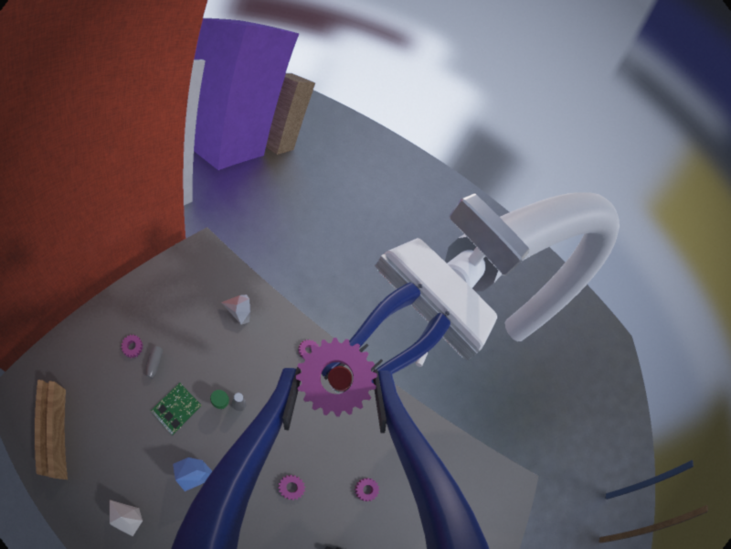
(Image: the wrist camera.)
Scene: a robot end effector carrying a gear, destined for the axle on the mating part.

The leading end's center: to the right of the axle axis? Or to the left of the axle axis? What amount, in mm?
Left, 1.5 mm
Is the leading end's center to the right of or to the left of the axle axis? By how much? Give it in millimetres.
Left, 1.5 mm
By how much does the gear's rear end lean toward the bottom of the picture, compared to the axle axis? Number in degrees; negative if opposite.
0.0
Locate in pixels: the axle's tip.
(340, 377)
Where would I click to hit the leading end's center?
(336, 378)
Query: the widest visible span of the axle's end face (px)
21 px
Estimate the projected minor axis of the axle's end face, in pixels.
20 px
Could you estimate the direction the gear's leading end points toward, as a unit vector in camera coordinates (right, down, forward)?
[-0.07, 0.42, 0.90]
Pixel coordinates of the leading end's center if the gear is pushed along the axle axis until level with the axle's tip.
(337, 378)
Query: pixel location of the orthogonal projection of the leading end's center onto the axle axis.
(339, 377)
